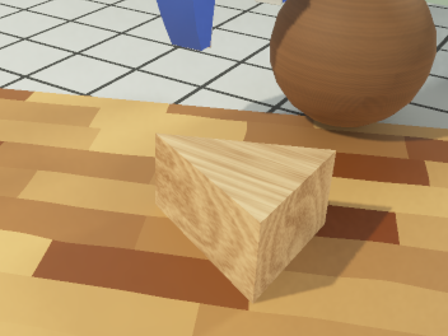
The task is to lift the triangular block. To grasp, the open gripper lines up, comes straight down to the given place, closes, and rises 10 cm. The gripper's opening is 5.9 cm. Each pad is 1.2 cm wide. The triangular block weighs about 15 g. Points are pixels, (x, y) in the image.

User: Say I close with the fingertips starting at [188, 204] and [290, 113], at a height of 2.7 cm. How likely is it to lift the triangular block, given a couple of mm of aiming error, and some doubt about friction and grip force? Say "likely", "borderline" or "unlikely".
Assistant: unlikely
